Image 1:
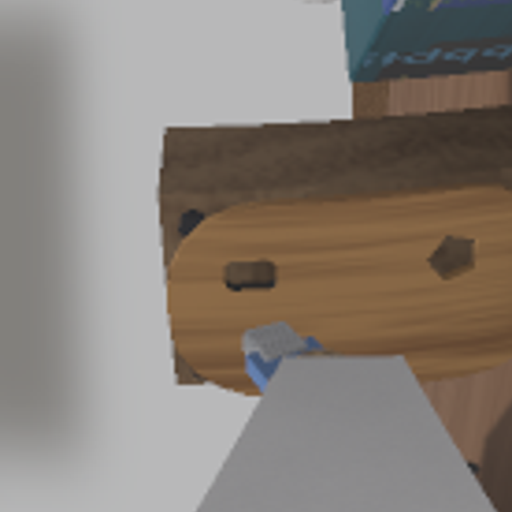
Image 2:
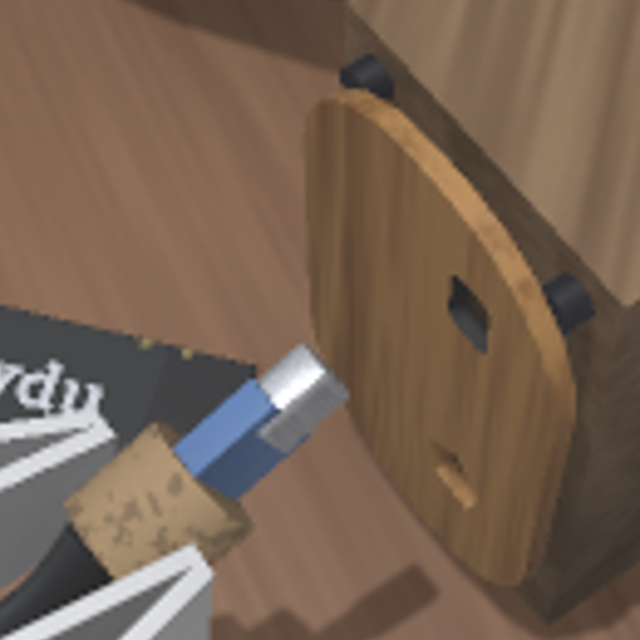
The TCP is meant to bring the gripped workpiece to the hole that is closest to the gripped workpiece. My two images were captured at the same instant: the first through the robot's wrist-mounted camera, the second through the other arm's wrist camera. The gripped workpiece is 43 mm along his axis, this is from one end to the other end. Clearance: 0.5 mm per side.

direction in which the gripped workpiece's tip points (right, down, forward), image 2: [0.75, -0.66, 0.00]
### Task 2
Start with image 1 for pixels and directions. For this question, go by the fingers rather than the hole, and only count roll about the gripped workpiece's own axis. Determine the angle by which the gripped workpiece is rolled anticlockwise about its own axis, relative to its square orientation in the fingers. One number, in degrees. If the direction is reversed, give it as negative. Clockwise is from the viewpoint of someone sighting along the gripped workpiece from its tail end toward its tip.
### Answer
0
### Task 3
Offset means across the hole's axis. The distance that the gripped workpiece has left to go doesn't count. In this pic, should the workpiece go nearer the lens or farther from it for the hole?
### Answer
Nearer
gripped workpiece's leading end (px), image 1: (265, 337)
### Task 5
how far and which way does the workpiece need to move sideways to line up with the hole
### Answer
1.2 mm left
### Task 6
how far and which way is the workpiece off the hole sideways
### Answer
1.2 mm right
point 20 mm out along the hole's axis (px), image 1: (257, 341)
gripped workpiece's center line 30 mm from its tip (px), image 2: (92, 574)
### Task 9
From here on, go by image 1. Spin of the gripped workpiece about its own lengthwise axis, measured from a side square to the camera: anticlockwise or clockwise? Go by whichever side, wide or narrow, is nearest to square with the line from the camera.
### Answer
clockwise
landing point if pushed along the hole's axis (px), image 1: (259, 292)
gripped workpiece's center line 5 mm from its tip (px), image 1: (278, 353)
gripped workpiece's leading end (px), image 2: (327, 368)
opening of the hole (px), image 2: (468, 314)
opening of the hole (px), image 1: (250, 275)
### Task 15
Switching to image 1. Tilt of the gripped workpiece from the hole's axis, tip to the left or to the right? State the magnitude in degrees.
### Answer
left, 21°
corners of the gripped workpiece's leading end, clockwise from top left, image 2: (298, 338), (324, 361), (354, 397), (330, 376)
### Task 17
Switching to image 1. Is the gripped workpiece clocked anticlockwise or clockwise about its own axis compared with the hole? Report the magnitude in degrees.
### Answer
0°
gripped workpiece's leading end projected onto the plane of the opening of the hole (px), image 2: (444, 294)
